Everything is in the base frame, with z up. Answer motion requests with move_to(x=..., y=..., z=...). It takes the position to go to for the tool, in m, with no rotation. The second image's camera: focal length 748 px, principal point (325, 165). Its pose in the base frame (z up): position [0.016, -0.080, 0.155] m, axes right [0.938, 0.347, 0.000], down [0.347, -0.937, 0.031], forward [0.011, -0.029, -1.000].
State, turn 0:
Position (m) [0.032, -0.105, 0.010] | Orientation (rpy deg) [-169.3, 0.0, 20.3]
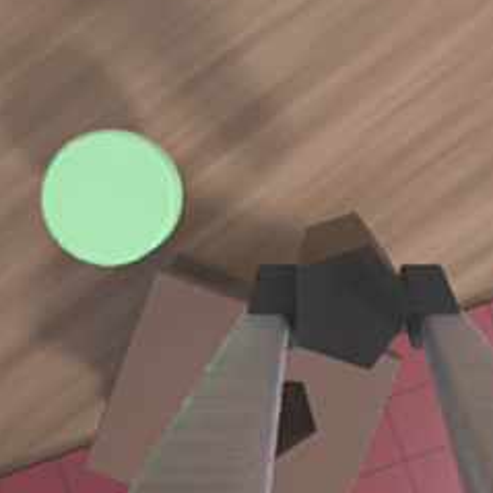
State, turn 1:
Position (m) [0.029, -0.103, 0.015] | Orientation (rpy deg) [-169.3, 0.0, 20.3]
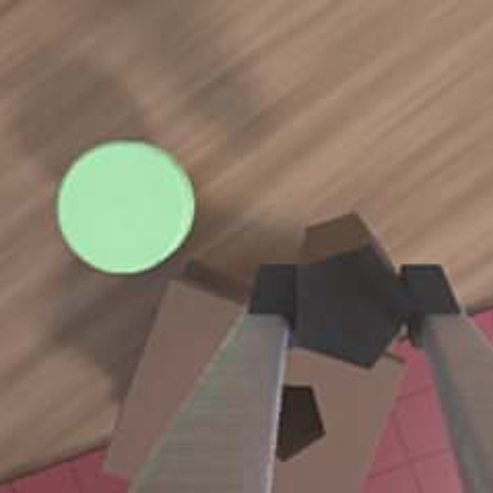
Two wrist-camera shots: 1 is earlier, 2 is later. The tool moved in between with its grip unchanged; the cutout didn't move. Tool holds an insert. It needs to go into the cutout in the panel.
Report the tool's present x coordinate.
0.029 m

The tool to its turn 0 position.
move_to(x=0.032, y=-0.105, z=0.010)

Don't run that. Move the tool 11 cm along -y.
move_to(x=0.029, y=-0.213, z=0.015)
